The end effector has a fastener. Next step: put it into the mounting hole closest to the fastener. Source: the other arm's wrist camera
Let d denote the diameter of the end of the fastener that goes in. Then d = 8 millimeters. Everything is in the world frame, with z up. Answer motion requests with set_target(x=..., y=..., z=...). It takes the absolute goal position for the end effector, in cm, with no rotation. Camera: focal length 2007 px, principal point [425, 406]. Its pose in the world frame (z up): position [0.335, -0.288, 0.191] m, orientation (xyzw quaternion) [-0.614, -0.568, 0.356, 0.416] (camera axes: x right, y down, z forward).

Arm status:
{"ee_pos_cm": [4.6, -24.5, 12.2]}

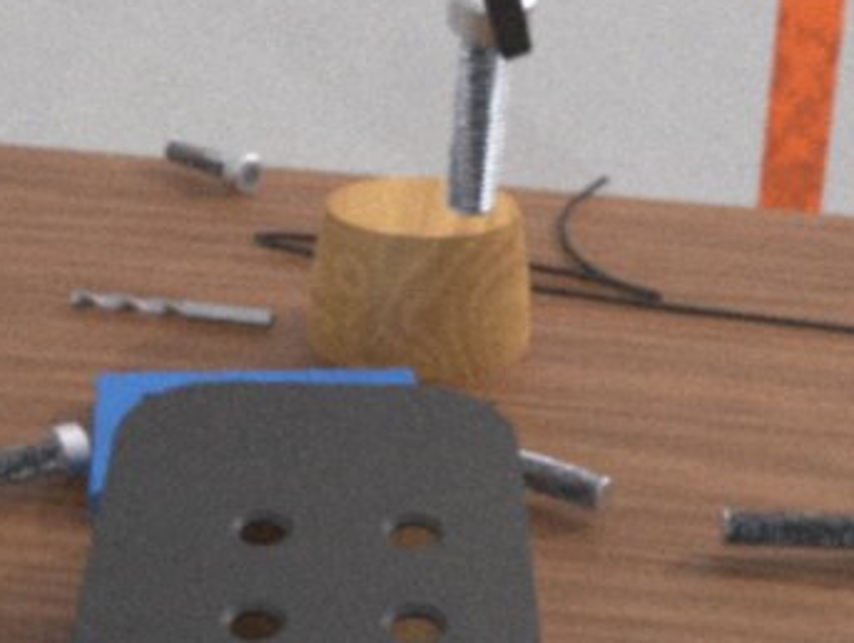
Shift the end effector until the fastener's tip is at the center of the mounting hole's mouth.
set_target(x=3.6, y=-25.1, z=6.0)
